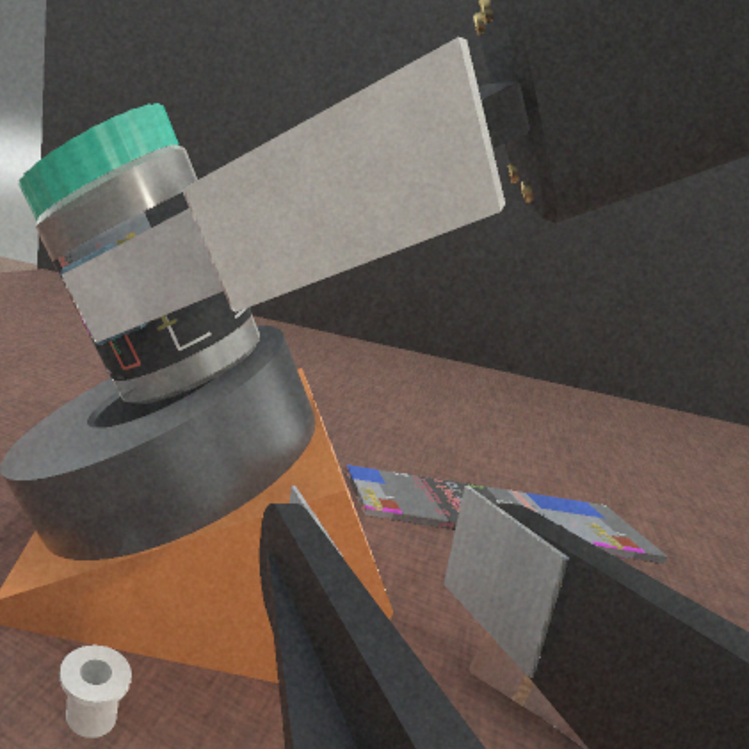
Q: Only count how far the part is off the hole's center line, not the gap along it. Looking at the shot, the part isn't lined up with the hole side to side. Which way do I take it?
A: Left
